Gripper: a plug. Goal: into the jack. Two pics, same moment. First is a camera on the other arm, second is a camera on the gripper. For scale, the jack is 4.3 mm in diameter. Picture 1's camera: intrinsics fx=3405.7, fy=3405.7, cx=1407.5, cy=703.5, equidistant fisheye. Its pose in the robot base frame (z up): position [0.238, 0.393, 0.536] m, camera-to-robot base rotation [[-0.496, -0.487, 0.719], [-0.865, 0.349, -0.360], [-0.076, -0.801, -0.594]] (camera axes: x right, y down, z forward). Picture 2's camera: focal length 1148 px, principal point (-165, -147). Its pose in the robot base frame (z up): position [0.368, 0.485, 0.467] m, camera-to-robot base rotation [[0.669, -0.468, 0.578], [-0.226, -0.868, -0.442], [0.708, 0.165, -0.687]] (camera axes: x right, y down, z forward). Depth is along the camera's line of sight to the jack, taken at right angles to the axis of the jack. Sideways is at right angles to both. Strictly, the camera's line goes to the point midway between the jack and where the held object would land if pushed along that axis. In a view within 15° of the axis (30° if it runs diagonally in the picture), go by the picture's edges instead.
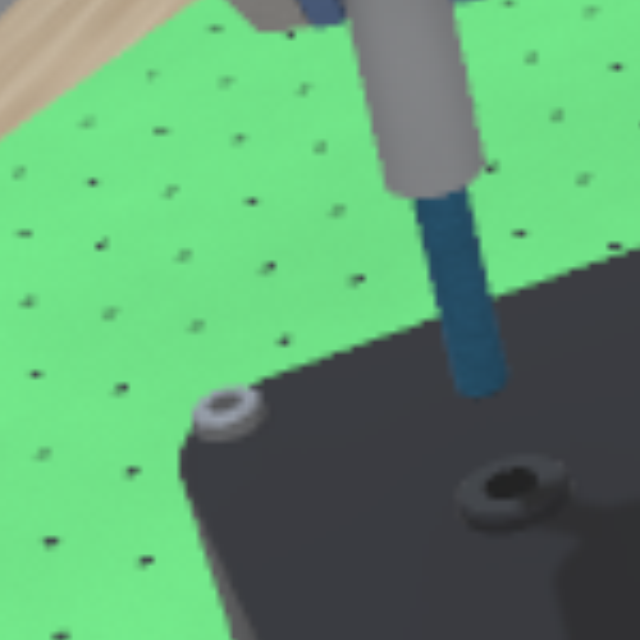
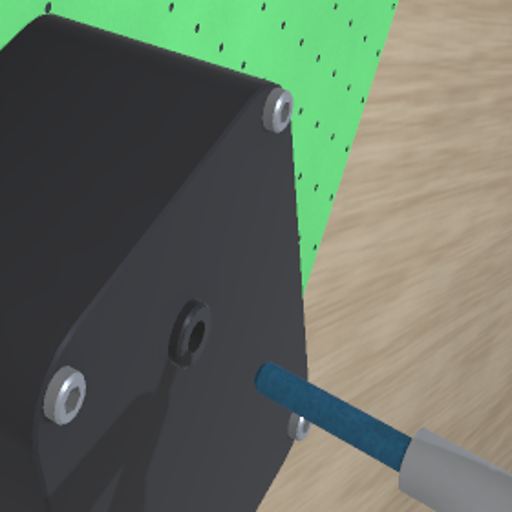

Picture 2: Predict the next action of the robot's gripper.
Tilt the plug's back end 3 degrees toward the top of the picture, pivoting on its leading end. Shift the plug 0.7 mm toward the top of the picture and 0.9 mm further from the camera. Then guide it straight in.
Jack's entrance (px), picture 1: (511, 484)
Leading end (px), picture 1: (483, 387)
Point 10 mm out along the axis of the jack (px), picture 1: (481, 368)
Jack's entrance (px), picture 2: (196, 336)
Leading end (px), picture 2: (260, 374)
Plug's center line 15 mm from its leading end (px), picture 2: (385, 443)
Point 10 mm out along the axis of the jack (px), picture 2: (272, 373)
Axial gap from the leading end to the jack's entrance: 9.0 mm
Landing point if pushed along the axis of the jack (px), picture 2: (191, 340)
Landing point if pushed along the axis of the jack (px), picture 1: (510, 492)
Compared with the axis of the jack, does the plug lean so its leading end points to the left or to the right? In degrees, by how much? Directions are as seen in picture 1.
1 degree left
